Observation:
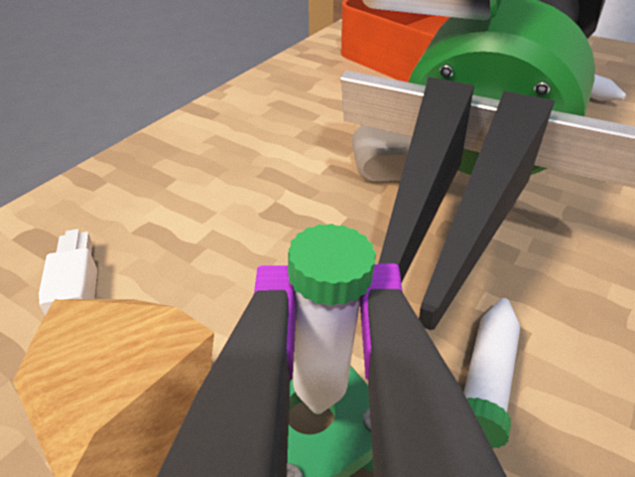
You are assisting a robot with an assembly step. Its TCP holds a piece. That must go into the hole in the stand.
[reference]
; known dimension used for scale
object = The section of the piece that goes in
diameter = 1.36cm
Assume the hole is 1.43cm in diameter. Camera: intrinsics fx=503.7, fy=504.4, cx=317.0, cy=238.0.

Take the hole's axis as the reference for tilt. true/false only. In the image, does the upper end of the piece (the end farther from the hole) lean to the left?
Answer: false
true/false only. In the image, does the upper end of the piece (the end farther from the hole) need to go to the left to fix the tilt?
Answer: true
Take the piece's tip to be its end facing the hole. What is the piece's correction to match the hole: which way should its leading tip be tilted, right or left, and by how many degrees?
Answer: Right, 3 degrees
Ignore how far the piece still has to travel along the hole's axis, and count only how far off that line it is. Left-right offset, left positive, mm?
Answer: -2 mm
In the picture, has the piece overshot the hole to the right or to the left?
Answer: It has overshot to the right.
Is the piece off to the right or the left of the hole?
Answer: It's off to the right.
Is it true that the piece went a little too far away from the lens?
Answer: No
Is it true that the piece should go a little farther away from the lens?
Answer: Yes
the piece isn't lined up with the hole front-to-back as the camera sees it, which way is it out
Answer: forward, toward the camera
